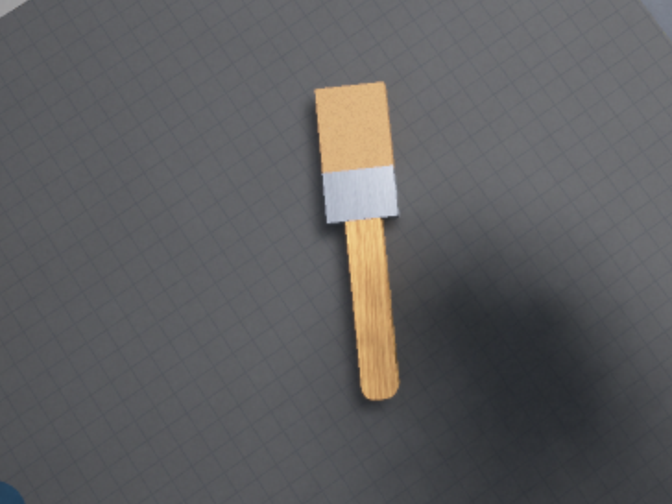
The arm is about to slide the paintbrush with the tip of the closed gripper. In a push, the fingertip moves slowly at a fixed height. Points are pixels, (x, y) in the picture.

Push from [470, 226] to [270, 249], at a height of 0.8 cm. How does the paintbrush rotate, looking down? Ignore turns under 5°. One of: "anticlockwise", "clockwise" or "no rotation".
clockwise

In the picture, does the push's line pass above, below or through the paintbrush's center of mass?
Below it

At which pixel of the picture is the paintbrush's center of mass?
[363, 217]

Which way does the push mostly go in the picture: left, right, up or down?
left
